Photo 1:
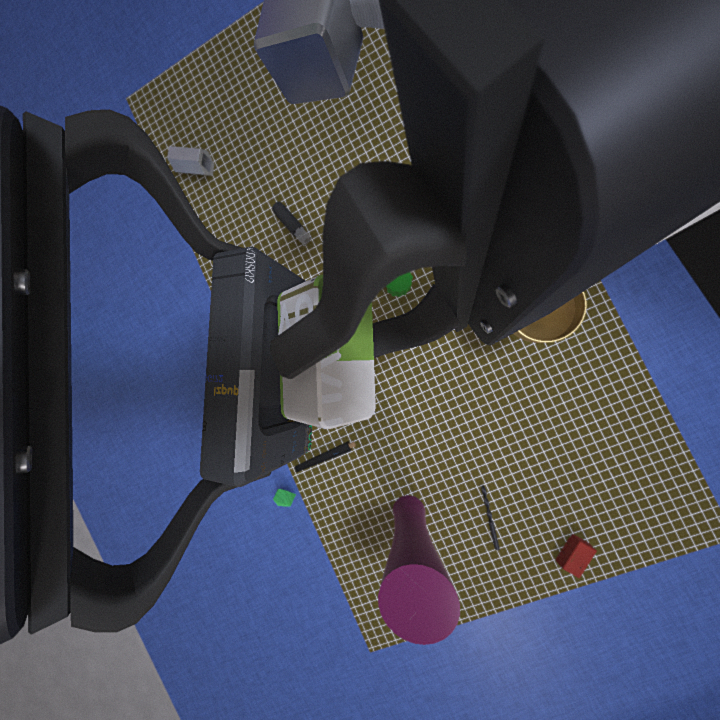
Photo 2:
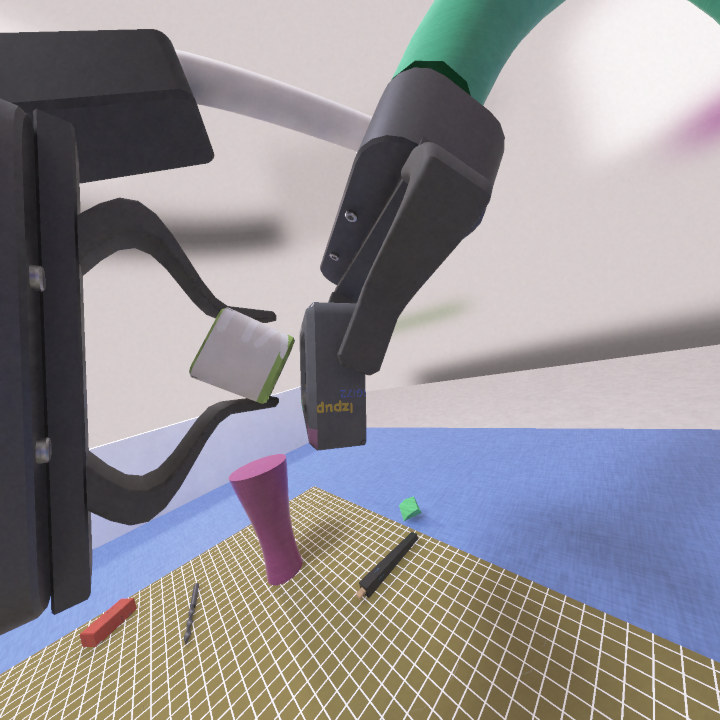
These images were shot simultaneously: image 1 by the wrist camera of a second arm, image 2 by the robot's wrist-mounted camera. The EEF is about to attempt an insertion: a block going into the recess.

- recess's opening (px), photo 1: x=287, y=365
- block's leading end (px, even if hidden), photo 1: x=307, y=355
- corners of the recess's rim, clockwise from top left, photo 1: x=268, y=297, x=307, y=314, x=303, y=420, x=262, y=432
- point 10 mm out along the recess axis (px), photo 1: x=310, y=365
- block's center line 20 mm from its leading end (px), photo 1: x=343, y=352
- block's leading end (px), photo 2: x=281, y=371
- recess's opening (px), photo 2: x=302, y=370
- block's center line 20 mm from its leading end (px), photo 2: x=229, y=350
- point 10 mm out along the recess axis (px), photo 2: x=277, y=370
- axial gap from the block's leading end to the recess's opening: 8.3 mm
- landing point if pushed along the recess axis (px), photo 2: x=303, y=371
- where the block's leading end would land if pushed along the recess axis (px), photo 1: x=288, y=355

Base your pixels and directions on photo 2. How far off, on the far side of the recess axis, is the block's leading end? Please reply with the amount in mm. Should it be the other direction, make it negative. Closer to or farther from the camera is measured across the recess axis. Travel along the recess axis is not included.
-3.9

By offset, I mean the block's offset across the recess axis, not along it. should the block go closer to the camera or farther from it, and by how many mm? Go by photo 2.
farther from the camera, 3.9 mm

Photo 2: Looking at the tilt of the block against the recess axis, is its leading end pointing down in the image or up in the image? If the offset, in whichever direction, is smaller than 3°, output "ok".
down

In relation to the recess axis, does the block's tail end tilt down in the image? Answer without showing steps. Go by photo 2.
no

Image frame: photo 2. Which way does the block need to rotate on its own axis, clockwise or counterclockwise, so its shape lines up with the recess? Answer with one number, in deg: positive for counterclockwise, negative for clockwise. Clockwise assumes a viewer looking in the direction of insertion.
-5

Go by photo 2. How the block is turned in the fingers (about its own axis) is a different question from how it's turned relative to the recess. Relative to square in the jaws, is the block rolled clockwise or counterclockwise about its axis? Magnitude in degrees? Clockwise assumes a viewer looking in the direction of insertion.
counterclockwise, 4°

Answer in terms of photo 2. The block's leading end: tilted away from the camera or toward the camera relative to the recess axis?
away

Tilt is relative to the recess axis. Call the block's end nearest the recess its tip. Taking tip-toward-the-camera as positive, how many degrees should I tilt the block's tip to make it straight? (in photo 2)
2 degrees

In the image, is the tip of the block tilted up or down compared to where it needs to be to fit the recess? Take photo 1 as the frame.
down
